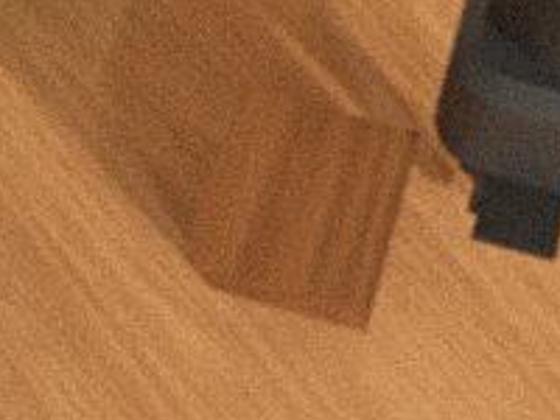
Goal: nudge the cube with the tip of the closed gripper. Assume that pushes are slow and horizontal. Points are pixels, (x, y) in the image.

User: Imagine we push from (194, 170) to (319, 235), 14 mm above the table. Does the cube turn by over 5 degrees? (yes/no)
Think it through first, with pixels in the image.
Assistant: In the image, it goes mostly right.
The center of mass is at (308, 217). Projected to the push's height, it's at (310, 228).
The push's line passes through the center of mass.
Pushing right, through the center of mass, slides it with almost no turn.
Answer: no
